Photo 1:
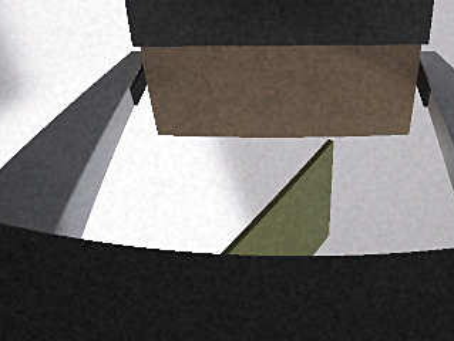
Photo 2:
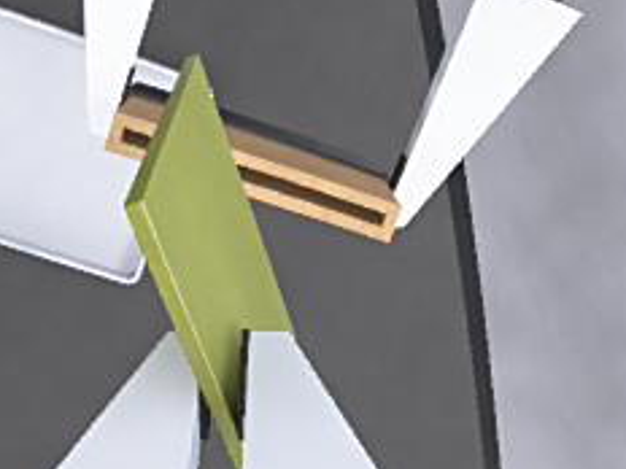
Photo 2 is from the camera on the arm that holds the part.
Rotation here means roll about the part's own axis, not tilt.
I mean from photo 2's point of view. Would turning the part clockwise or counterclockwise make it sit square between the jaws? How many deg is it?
17° clockwise

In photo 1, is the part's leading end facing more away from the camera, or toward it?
toward

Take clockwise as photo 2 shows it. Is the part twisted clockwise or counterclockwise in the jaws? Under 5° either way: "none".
counterclockwise
